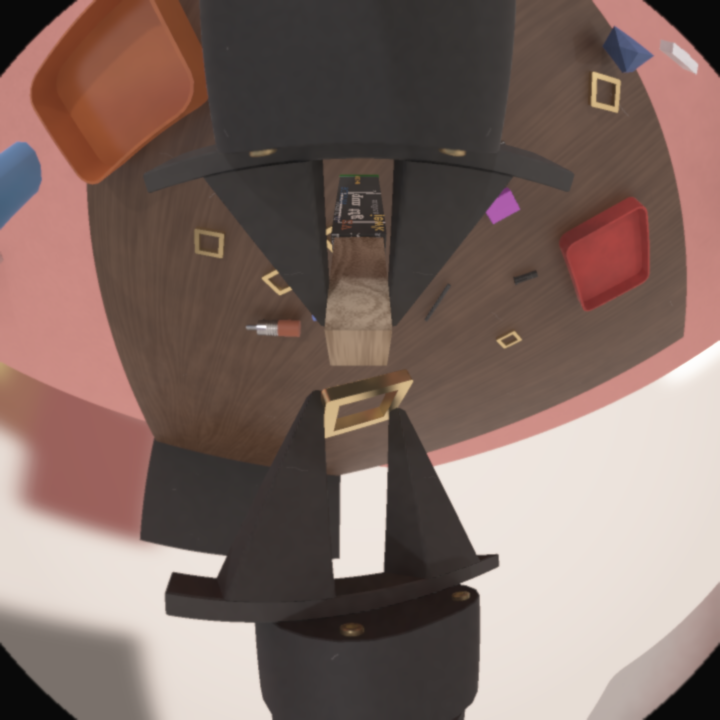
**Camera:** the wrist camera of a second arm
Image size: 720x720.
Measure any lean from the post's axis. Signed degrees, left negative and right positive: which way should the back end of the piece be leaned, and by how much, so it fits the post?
-21.3°
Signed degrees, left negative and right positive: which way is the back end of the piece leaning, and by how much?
+21.3°
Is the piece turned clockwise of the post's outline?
Yes.
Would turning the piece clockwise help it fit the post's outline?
No.
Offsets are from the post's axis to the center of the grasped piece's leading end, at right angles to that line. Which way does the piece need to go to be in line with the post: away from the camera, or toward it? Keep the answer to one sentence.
It needs to go toward the camera.
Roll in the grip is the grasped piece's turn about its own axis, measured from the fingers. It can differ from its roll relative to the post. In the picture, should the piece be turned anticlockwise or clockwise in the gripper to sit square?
clockwise
